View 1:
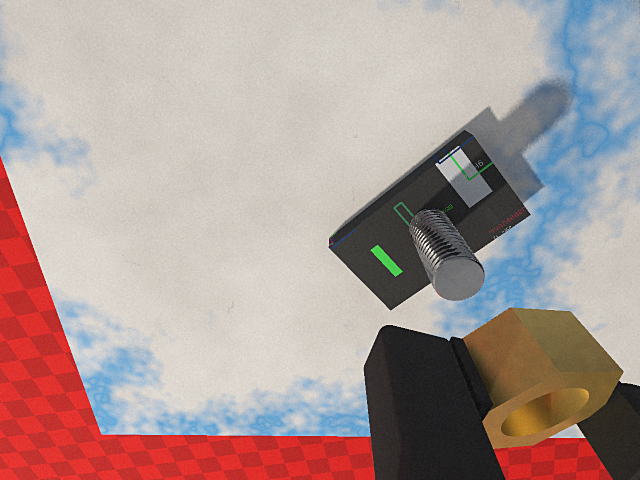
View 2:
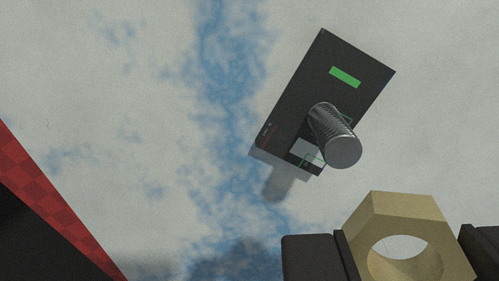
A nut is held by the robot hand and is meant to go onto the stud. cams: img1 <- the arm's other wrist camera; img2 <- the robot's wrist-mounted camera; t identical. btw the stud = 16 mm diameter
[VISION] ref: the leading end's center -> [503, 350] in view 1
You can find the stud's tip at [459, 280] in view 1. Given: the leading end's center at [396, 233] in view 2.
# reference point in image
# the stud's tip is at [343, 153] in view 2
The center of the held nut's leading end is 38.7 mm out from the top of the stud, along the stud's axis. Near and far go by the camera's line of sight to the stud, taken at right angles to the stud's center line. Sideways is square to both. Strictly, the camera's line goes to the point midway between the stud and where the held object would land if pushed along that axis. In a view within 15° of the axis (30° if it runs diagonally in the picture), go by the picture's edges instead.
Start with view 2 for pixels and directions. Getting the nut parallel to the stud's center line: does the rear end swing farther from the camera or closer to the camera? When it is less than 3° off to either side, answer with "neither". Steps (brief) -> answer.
If it were straight, the nut would be seen about 48° from end-on
It's seen about 32° from end-on
Its rear end leans 48 - 32 = 16° closer to the camera, so its leading end points farther from the camera
Final answer: Farther
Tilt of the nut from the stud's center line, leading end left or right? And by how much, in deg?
9° right
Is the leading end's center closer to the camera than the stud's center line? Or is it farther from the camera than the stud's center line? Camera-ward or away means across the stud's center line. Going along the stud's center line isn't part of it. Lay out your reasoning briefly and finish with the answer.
View 2: leading end at [396, 233], stud at [343, 153]
View 1: leading end at [503, 350], stud at [459, 280]
Let g be the gap along the axis, d the offset away from view 2's camera, and s the offset to the right in view 2
s ≈ 1.7 mm
In view 2 it looks 26.6 mm out along the axis: 0.53 g + 0.85 d - 0.01 s = 26.6
In view 1 it looks 16.4 mm out along the axis: 0.58 g - 0.77 d - 0.27 s = 16.4
Solving: g = 38.6 mm, d = 7.2 mm
Final answer: Farther
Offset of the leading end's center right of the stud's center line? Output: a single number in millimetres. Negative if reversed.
+1.7
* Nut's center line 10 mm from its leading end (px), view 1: [532, 395]
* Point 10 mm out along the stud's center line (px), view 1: [469, 299]
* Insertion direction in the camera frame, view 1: [0.02, -0.43, 0.90]
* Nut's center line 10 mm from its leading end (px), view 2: [401, 256]
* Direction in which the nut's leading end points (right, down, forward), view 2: [0.31, -0.27, 0.91]
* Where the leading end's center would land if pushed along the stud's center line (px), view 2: [354, 164]
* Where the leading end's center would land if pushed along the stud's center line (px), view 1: [451, 260]
